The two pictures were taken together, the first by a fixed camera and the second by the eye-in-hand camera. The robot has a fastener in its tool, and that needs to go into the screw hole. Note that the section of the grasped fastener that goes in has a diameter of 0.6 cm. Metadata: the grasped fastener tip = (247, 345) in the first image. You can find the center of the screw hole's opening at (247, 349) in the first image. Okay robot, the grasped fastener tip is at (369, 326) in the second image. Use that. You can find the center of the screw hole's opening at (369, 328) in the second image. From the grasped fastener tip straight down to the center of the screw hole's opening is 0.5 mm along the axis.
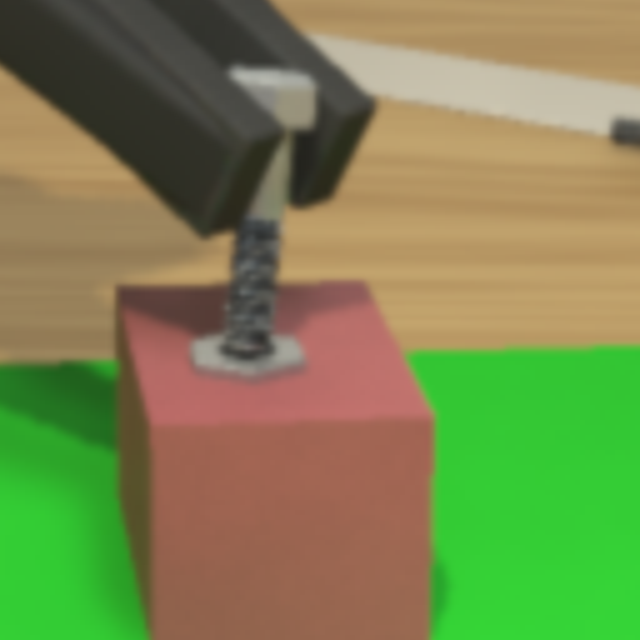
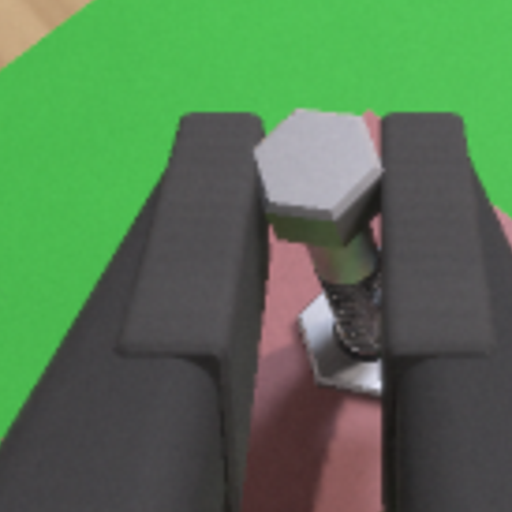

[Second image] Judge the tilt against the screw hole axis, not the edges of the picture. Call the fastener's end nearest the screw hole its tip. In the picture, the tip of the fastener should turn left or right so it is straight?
left
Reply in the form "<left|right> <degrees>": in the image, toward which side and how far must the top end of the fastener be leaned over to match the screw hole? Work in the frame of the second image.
right 8
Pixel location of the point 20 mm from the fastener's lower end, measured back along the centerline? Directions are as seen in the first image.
(263, 170)
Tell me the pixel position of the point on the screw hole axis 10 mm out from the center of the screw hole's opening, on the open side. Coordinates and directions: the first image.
(247, 265)
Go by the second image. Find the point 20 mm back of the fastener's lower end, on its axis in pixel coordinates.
(336, 227)
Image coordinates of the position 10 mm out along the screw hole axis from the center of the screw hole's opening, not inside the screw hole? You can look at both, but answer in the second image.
(369, 282)
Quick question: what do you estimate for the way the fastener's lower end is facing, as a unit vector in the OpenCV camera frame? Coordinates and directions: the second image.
[0.14, 0.48, 0.86]
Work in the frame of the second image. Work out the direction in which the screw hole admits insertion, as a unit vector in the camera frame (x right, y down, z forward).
[0.00, 0.49, 0.87]
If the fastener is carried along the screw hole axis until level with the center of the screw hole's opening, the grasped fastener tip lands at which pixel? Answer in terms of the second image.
(369, 328)
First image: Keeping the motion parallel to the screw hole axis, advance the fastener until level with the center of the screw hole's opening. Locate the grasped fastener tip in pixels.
(247, 349)
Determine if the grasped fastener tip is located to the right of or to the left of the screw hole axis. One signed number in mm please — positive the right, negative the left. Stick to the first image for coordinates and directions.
0
